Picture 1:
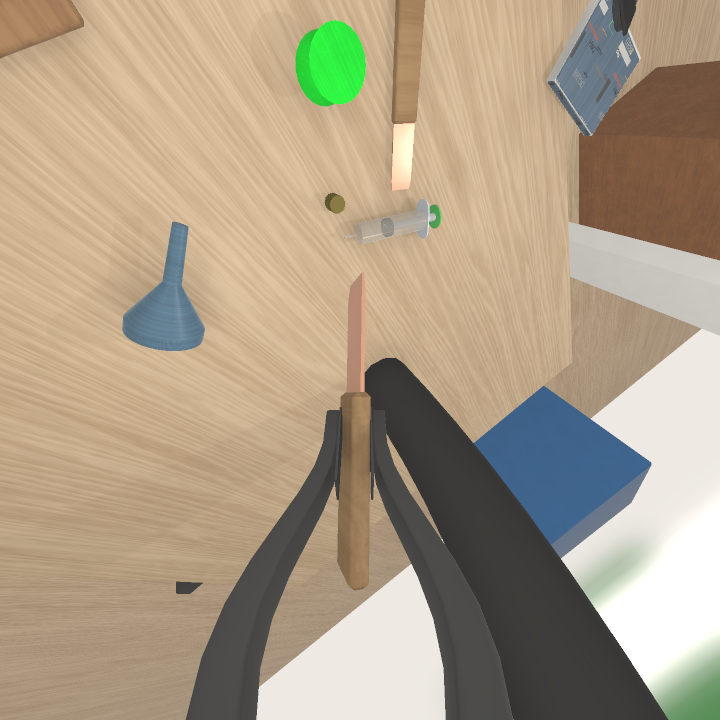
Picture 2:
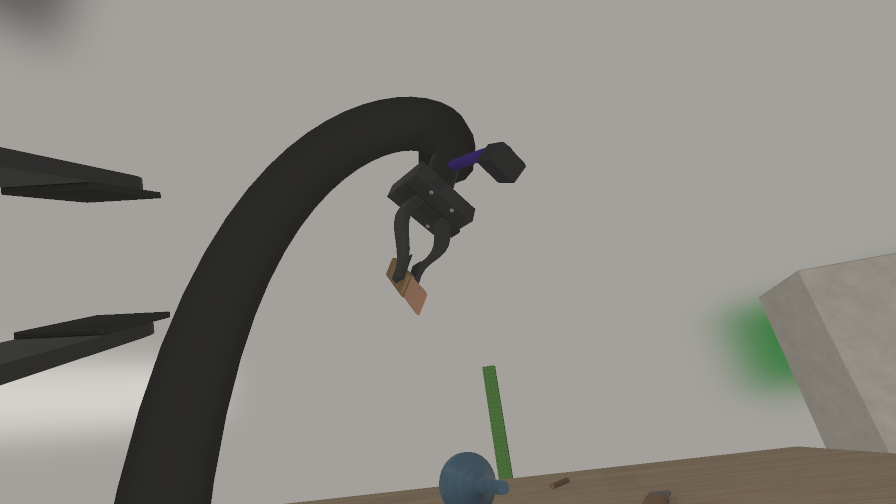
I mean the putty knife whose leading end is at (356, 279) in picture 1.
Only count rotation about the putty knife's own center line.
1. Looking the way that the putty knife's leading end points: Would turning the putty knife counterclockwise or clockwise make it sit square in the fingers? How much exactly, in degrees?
Counterclockwise, 18°

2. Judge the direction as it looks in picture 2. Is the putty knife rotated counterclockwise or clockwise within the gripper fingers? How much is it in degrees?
Counterclockwise, 18°
